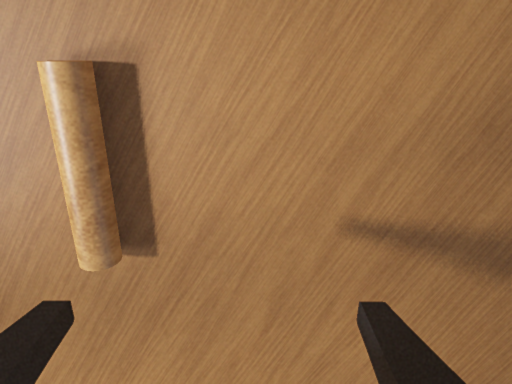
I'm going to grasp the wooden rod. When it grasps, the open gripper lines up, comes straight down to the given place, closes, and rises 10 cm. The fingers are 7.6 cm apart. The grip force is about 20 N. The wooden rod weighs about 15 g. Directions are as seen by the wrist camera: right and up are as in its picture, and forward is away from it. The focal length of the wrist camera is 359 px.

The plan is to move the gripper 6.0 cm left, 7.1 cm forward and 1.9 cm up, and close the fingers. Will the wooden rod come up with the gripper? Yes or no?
Yes

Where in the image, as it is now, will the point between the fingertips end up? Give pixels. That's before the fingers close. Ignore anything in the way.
[105, 218]

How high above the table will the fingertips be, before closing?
0.6 cm

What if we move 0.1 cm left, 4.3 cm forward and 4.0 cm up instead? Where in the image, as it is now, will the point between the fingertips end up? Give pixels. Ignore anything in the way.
[225, 169]
